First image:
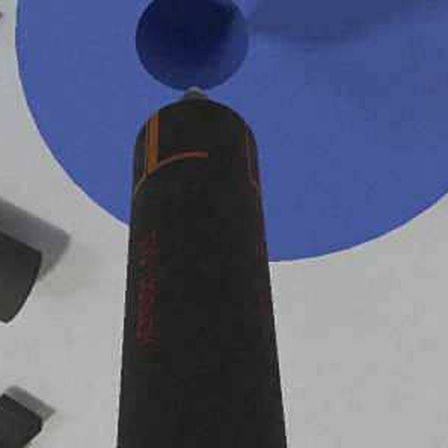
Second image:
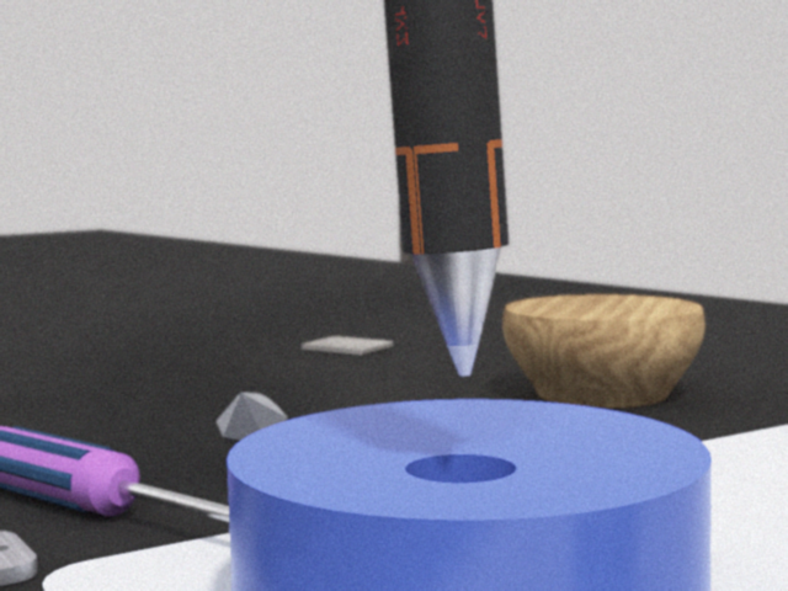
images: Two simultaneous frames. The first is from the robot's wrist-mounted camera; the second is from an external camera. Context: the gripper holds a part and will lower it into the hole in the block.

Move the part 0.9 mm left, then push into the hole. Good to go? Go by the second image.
Not yet. Tilt the part's back end 3 degrees right, pivoting on its leading end. Then make that move, and slide it straight in.
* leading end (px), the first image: (194, 91)
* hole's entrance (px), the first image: (192, 40)
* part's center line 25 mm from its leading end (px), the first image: (195, 165)
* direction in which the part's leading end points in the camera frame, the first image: [0.00, -0.59, 0.81]
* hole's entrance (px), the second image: (460, 467)
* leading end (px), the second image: (464, 374)
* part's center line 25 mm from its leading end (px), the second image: (454, 231)
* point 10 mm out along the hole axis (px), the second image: (460, 411)
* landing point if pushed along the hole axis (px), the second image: (466, 467)
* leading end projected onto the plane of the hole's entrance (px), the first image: (193, 45)
